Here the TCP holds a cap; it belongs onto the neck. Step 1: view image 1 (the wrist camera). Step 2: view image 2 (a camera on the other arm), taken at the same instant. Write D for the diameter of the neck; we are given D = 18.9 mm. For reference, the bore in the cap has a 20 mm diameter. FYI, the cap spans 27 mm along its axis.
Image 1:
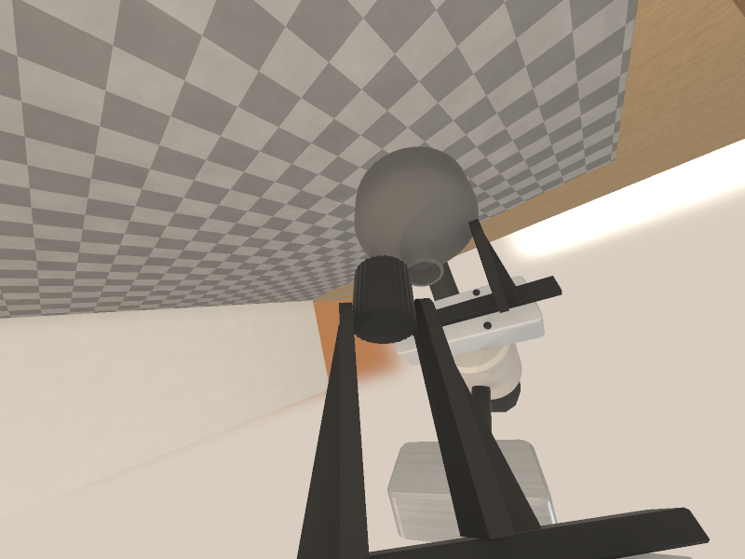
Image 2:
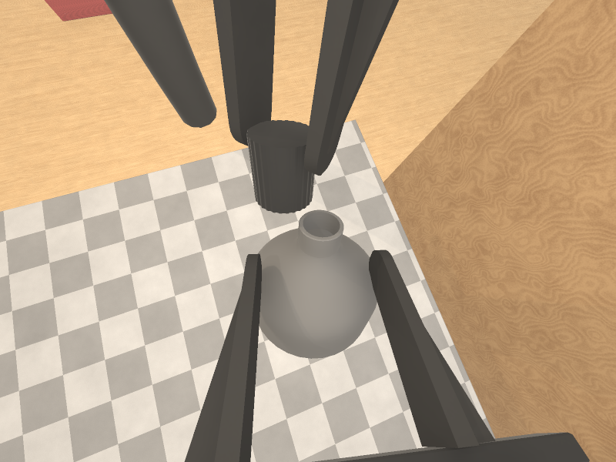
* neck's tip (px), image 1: [423, 273]
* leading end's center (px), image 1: [382, 276]
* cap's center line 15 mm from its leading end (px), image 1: [383, 303]
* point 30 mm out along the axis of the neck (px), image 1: [433, 329]
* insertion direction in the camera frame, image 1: [0.00, -0.74, 0.68]
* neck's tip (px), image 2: [321, 223]
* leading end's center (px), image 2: [284, 195]
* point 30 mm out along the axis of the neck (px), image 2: [330, 155]
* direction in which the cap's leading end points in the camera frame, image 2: [-0.06, 0.71, 0.70]
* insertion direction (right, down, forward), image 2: [-0.06, 0.71, 0.70]
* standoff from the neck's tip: 5.3 mm
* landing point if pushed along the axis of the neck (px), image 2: [284, 204]
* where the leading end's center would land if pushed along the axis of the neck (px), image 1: [382, 267]
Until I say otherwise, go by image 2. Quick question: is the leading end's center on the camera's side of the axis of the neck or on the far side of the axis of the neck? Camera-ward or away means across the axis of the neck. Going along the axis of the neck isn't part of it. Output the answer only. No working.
far side
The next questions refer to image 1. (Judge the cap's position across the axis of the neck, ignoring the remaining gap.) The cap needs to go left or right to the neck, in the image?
Right
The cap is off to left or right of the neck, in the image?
Left
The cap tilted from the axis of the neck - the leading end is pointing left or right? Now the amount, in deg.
0.0°
